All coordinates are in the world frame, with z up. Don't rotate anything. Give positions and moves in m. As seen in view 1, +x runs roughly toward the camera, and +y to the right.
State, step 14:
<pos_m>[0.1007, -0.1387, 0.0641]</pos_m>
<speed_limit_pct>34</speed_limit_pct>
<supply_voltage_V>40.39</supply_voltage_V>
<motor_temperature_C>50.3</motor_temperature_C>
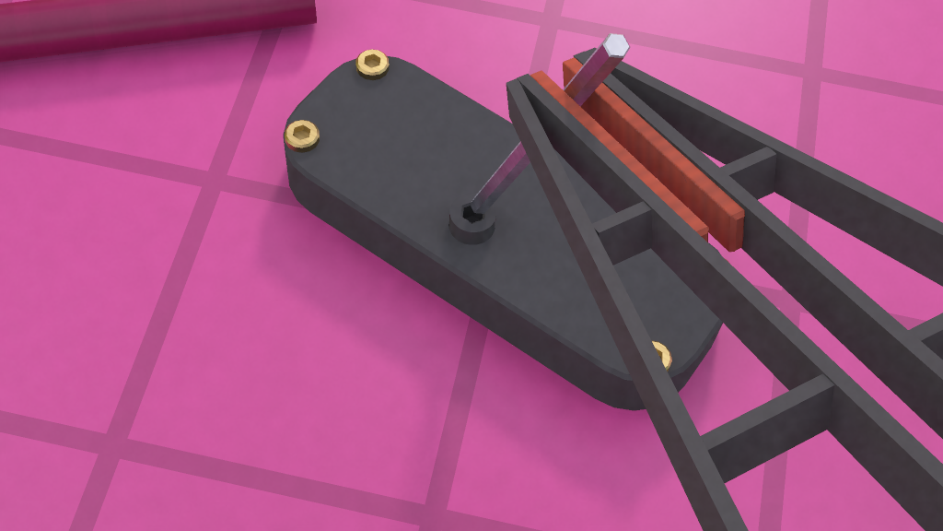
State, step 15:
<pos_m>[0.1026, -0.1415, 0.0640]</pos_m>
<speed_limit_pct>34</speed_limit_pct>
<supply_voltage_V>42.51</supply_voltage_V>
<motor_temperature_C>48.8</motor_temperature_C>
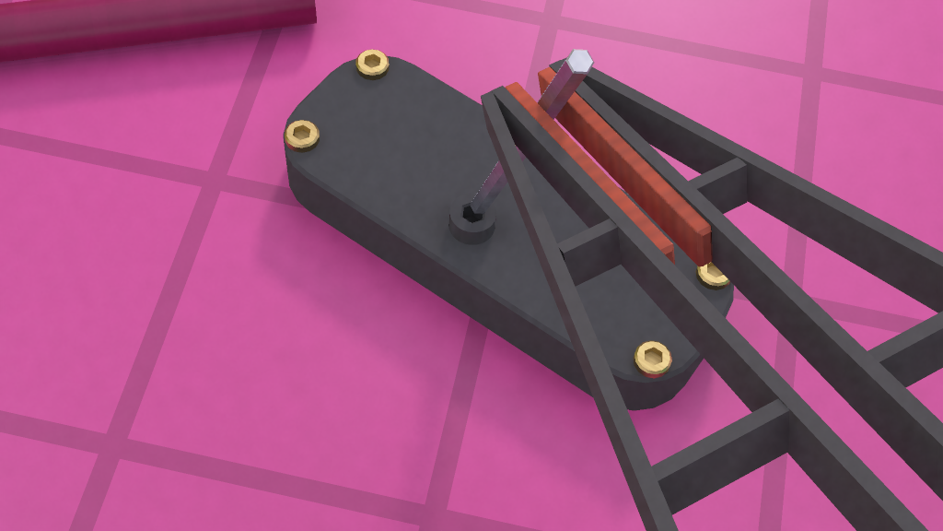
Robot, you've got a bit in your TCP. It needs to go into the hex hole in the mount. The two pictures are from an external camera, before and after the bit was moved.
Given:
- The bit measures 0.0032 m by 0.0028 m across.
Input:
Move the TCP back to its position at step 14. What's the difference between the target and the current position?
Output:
[-0.0019, 0.0028, 0.0001]
